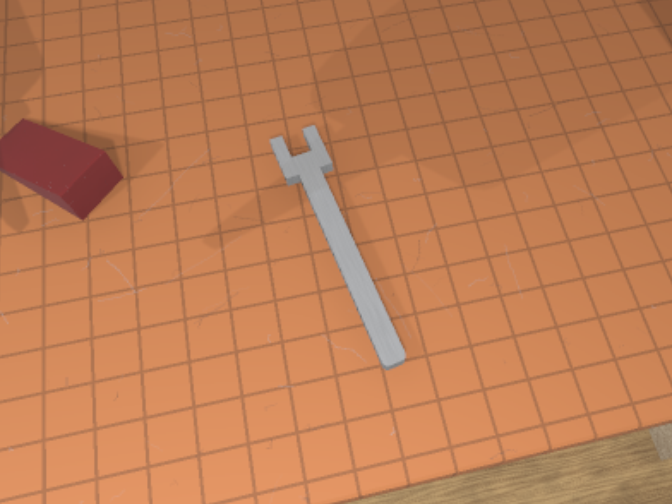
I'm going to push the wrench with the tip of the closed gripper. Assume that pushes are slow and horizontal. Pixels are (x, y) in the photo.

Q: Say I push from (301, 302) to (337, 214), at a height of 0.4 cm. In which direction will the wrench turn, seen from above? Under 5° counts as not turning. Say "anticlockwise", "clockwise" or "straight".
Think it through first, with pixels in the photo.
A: In the photo, it goes mostly up.
The center of mass is at (335, 230).
The push's line passes through the center of mass.
Pushing up, through the center of mass, slides it with almost no turn.
Answer: straight
